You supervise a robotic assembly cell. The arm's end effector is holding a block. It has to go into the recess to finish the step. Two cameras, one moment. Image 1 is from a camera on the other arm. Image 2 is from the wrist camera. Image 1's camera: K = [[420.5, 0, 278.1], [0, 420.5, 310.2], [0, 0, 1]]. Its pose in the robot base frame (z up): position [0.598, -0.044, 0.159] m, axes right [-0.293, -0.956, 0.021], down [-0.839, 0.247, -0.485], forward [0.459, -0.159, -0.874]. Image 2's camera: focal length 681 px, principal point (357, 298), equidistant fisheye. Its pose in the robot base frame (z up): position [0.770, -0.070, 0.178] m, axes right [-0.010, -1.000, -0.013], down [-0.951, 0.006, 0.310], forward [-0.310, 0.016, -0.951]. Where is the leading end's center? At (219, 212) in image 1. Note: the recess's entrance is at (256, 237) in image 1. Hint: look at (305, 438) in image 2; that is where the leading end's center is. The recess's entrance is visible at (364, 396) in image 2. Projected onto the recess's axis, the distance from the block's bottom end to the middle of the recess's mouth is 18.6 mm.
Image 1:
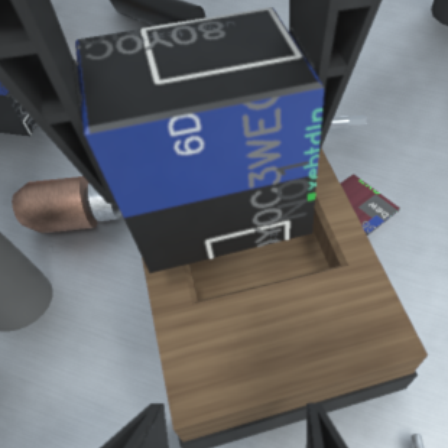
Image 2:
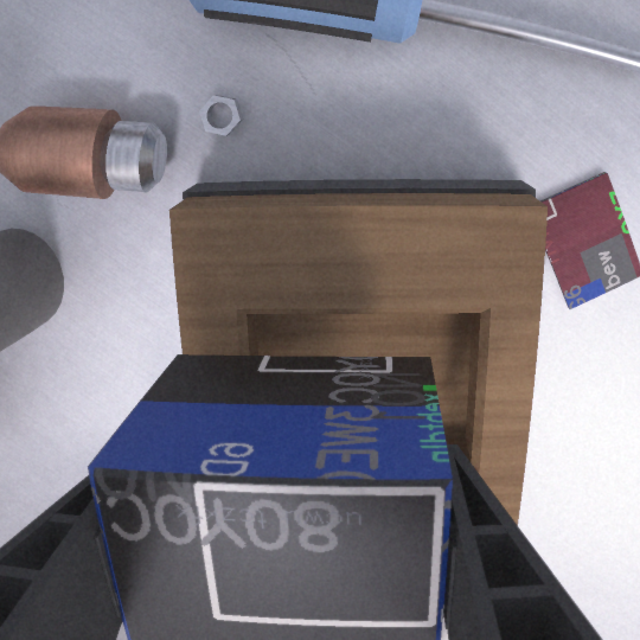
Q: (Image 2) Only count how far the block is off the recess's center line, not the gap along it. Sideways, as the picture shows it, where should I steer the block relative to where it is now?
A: Further right
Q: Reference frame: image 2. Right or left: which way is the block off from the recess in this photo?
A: It's off to the left.
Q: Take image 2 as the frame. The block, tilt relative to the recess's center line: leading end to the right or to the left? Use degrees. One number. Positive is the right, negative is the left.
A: 1.6
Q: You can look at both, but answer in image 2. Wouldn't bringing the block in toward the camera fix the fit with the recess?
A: Yes
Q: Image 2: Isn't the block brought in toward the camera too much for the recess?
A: No
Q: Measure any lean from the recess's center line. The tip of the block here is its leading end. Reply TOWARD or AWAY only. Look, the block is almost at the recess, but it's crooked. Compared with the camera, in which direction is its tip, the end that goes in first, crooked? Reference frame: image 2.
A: AWAY
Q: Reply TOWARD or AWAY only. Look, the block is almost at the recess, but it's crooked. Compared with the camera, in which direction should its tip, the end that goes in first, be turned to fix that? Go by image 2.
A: TOWARD
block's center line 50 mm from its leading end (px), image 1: (191, 60)
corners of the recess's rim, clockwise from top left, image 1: (176, 213), (306, 186), (341, 262), (197, 297)
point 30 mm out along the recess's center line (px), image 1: (254, 177)
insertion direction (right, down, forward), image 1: [-0.02, 0.49, 0.87]
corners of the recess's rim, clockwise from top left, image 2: (245, 317), (481, 315), (472, 466), (257, 466)
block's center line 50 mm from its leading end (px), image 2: (270, 586)
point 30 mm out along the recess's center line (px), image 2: (363, 462)
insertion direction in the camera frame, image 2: [0.01, -0.31, 0.95]
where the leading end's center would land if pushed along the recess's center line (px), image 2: (311, 399)
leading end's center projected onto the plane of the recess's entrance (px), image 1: (224, 246)
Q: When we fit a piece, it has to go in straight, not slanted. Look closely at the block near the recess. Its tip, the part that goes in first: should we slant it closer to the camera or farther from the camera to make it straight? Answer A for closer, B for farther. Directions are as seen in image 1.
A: B
